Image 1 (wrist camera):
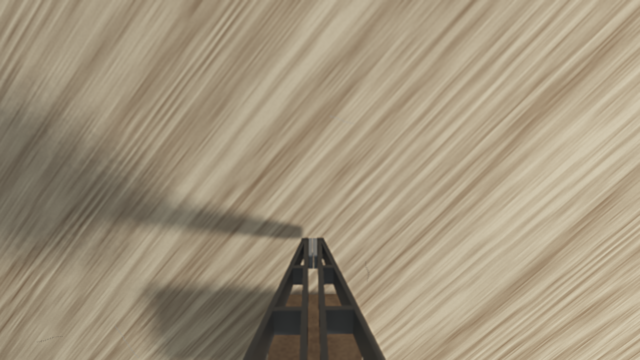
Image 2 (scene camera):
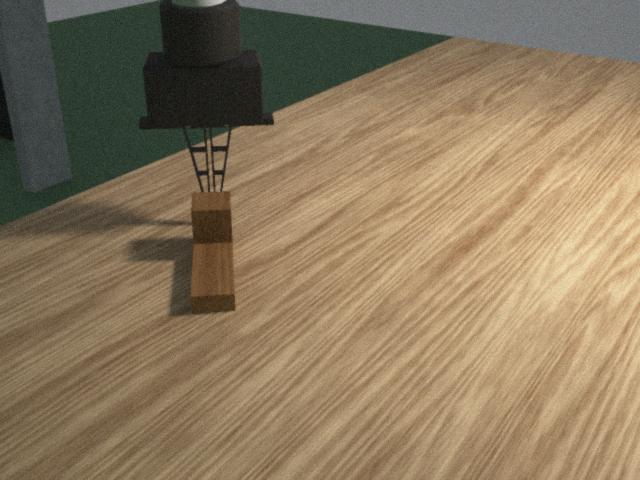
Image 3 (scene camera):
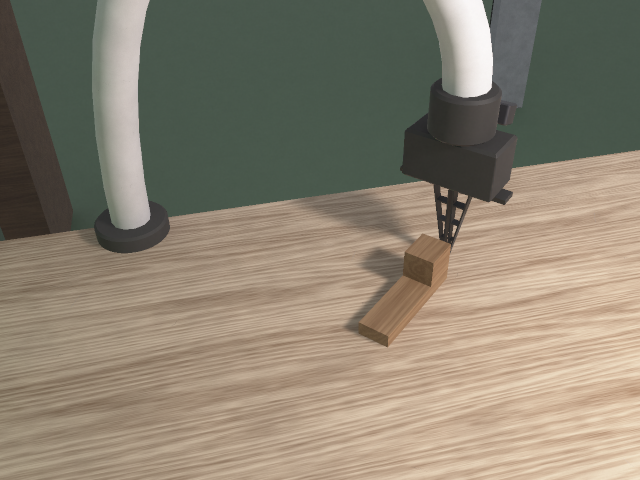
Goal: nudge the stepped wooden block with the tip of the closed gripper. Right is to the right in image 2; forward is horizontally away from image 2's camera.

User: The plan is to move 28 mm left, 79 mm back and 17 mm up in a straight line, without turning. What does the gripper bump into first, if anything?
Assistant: The stepped wooden block
